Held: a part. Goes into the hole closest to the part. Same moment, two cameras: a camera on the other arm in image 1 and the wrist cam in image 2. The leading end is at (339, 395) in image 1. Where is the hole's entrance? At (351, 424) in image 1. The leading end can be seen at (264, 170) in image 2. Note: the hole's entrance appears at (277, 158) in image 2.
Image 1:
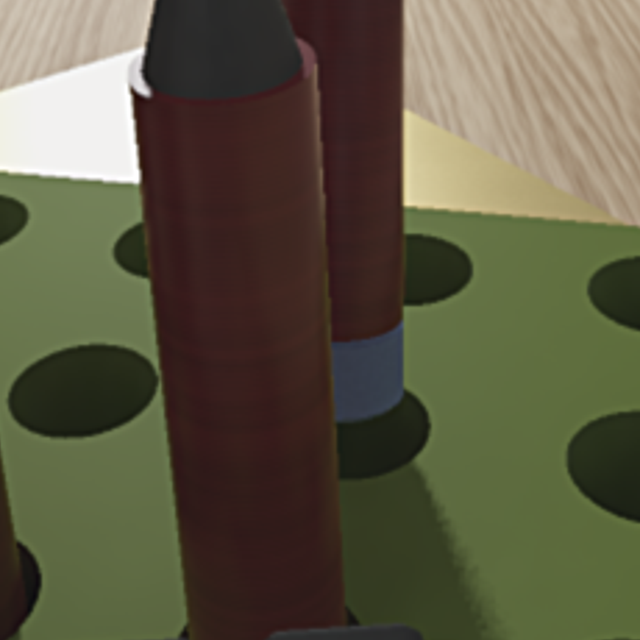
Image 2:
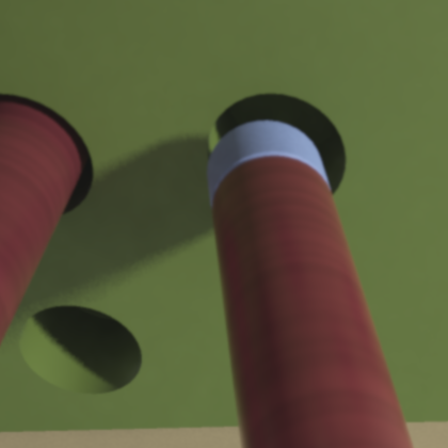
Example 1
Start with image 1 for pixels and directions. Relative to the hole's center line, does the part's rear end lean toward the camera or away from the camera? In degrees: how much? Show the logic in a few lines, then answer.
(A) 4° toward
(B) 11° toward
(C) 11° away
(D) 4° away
Leading end at (339, 395)
50 mm back along its center line: (336, 3)
If it were straight, that would be at (320, 27)
The difference has a component of 30.4 px away from the camera
At about 3.26 px/mm, that's 30.4 / 3.26 = 9.3 mm
Its rear end leans asin(9.3 / 50) = 11° that way, so its leading end points toward the camera
Answer: C
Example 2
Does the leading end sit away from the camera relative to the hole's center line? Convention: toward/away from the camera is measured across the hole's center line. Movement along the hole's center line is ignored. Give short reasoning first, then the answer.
Image 1: leading end at (339, 395), hole at (351, 424)
Image 2: leading end at (264, 170), hole at (277, 158)
Let g be the gap along the axis, d the offset away from image 1's camera, and s the offset to the right in image 1
s ≈ -1.3 mm
In image 1 it looks 3.6 mm out along the axis: 0.78 g + 0.63 d = 3.6
In image 2 it looks -1.5 mm across the axis (right is positive): 0.88 d + 0.47 s = -1.5
Solving: g = 5.4 mm, d = -1.0 mm
Answer: No
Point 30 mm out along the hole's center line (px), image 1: (341, 220)
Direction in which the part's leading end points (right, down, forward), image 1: [0.01, 0.98, 0.20]
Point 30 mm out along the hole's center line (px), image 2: (259, 278)
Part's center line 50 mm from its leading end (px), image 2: (317, 408)
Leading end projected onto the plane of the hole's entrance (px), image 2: (267, 152)
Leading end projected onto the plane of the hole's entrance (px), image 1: (341, 430)
